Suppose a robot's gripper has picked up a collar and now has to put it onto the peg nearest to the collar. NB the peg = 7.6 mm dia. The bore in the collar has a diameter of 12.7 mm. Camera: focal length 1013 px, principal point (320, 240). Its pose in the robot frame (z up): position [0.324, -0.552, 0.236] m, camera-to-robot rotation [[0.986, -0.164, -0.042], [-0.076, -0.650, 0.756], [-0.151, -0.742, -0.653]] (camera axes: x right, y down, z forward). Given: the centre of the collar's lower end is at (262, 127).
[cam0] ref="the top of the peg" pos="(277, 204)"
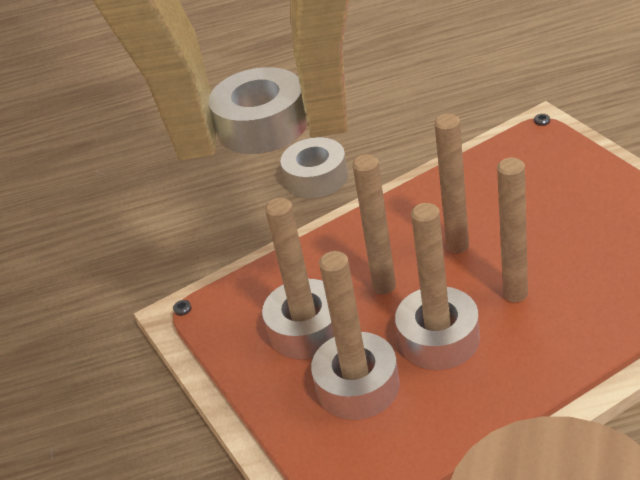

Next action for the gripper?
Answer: It's lined up and straight, so guide it straight on.

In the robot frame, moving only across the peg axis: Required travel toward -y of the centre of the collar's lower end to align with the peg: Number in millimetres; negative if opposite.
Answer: 0

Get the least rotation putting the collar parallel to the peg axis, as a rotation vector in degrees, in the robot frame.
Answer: [0, 0, 0]

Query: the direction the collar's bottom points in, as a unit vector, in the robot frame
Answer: [0.00, -0.01, -1.00]

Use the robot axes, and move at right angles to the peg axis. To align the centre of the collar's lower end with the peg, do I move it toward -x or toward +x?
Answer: -x

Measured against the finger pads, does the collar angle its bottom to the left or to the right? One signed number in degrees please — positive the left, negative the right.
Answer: 0

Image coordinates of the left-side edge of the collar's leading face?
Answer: (217, 137)

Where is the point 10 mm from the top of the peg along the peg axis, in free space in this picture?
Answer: (271, 176)

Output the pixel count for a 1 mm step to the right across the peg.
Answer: 3.6

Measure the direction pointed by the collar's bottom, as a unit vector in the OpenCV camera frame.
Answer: [0.15, 0.75, 0.65]

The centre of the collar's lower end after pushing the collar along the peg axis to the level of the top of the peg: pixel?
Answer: (280, 203)

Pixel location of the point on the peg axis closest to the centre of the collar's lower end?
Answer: (260, 128)
